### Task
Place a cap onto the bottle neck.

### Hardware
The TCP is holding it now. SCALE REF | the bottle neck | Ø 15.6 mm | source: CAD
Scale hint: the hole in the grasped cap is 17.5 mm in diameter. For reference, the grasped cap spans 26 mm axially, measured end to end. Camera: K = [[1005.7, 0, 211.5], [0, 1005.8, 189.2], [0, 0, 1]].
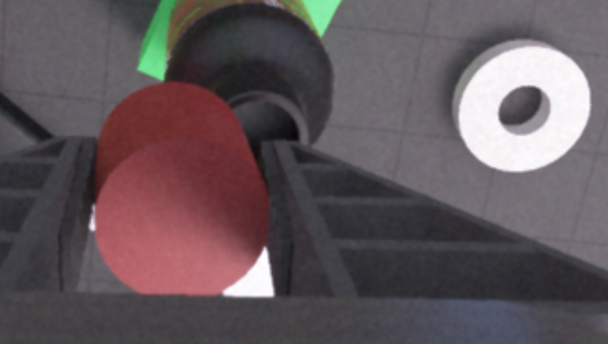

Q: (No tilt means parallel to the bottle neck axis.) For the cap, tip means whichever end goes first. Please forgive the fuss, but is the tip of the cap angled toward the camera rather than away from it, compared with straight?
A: No
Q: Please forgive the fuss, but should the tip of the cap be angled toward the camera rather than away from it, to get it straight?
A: Yes
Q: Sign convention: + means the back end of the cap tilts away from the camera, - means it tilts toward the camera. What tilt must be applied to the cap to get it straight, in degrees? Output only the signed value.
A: +2
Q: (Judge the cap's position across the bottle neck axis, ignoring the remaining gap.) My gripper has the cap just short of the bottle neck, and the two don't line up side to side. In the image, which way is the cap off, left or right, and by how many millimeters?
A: Left, 13.1 mm
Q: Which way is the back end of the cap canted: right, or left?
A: It's canted right.
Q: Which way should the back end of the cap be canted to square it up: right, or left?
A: It should be canted left.
